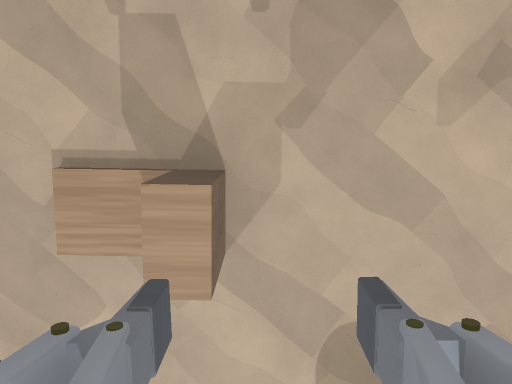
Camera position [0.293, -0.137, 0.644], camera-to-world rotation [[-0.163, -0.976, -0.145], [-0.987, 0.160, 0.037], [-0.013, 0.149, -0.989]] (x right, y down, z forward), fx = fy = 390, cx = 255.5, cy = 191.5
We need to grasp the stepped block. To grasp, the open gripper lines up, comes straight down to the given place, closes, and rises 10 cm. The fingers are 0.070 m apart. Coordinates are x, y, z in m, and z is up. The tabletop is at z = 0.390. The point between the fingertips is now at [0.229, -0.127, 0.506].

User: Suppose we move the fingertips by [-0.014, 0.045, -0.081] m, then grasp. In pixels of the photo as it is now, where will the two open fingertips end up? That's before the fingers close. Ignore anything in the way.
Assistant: [132, 281] and [250, 280]

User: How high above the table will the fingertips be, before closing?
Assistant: 0.035 m

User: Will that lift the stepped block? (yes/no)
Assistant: yes
